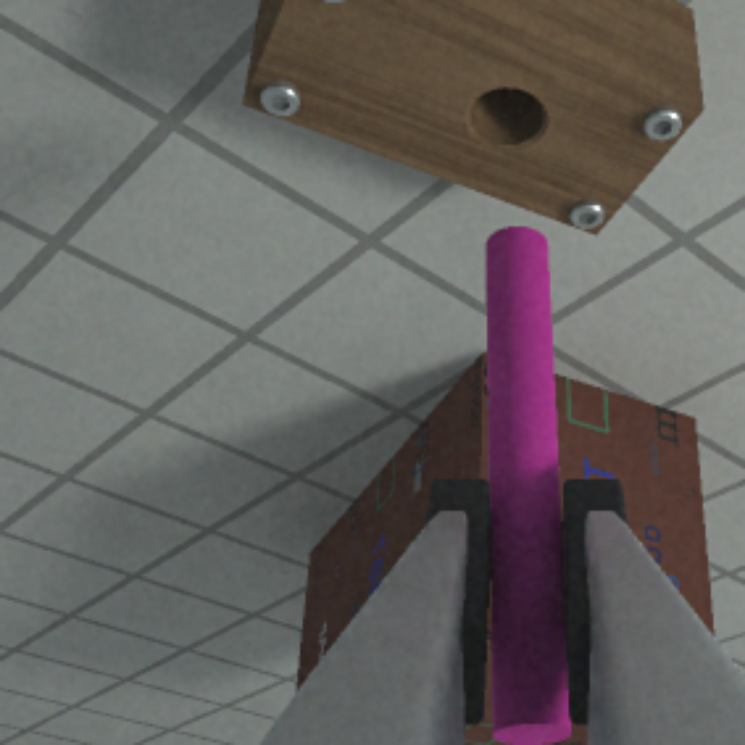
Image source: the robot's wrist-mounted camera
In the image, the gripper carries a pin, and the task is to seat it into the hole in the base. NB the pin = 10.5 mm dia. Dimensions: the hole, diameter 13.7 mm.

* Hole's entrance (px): [506, 120]
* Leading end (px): [516, 246]
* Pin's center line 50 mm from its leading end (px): [525, 517]
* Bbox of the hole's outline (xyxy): [469, 91, 543, 148]
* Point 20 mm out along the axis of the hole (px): [506, 201]
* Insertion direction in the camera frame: [0.00, -0.87, 0.50]
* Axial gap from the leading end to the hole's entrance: 33.5 mm
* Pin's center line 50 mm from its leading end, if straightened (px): [515, 511]
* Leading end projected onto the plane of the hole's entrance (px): [517, 104]

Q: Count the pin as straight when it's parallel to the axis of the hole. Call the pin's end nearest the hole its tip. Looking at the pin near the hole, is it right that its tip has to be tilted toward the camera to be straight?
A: No

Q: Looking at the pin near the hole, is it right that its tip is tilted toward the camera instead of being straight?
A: Yes

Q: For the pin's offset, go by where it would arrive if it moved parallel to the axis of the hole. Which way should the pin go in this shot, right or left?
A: It should go left.

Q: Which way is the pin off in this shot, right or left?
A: It's off to the right.

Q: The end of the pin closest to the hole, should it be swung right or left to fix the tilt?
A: It should be swung right.

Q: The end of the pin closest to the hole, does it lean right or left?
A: It leans left.

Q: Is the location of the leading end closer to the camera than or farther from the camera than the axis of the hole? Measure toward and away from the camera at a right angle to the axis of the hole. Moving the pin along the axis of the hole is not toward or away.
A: Closer

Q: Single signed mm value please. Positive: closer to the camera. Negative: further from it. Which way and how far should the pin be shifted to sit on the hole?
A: -3.8
